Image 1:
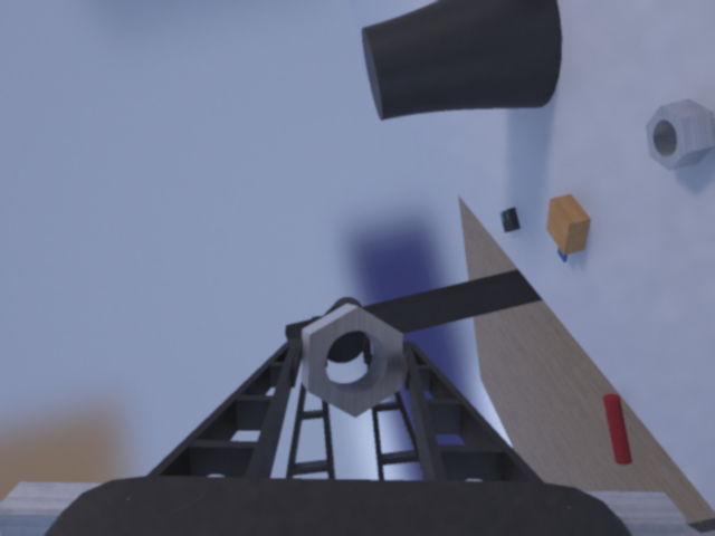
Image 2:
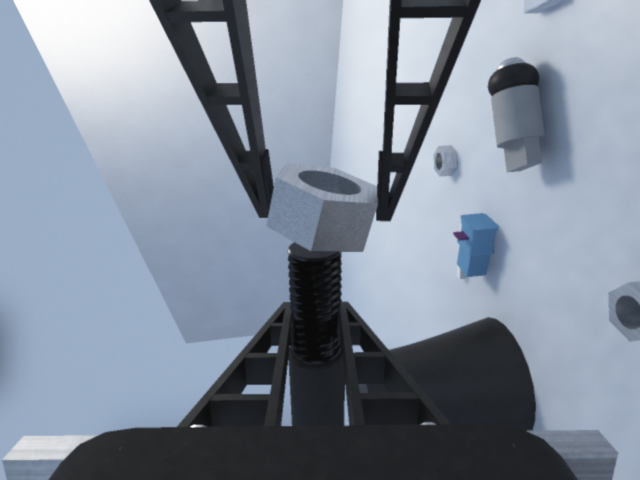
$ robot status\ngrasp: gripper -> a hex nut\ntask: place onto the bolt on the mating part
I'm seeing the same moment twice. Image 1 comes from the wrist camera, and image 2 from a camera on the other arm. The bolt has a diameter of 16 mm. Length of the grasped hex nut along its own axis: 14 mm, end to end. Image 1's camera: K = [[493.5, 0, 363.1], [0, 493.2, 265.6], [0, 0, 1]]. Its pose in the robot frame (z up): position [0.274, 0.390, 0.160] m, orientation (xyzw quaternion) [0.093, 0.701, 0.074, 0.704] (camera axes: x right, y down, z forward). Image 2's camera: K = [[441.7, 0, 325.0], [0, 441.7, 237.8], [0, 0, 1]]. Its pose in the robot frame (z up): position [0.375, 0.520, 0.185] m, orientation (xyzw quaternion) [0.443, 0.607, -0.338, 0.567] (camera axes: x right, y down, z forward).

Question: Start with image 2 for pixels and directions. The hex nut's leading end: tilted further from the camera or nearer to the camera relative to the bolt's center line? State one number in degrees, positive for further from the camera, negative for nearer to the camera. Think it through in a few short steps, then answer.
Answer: If it were straight, the hex nut would be seen about 69° from end-on
It's seen about 67° from end-on
Its rear end leans 69 - 67 = 2° nearer to the camera, so its leading end points further from the camera
Answer: 2
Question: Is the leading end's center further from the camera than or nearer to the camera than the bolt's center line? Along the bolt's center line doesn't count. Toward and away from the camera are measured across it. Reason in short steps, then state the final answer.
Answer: Leading end at (318, 229), bolt at (314, 247)
Gap along the axis ≈ 7.1 mm
Pushed straight on, it lands at (318, 252)
Its miss has a component of 5.6 px nearer to the camera
Scale that way ≈ 1.46 px/mm
Offset = 5.6 / 1.46 = 3.8 mm
Answer: Nearer
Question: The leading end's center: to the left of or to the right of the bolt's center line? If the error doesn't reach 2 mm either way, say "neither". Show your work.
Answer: Leading end at (318, 229), bolt at (314, 247)
Gap along the axis ≈ 7.1 mm
Pushed straight on, it lands at (318, 252)
Its miss has a component of 3.9 px to the right
Scale that way ≈ 3.56 px/mm
Offset = 3.9 / 3.56 = 1.1 mm
Answer: neither
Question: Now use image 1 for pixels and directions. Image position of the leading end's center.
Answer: (345, 354)
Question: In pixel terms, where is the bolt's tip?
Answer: (340, 338)
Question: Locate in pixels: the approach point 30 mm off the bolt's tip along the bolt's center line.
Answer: (337, 352)
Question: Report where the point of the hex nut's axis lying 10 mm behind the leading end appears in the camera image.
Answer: (353, 359)
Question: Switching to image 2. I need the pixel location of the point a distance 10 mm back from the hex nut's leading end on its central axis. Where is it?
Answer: (326, 194)
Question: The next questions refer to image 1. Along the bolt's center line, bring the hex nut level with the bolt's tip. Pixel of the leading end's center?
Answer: (345, 350)
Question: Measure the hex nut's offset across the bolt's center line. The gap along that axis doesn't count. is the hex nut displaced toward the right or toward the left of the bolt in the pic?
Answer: toward the right
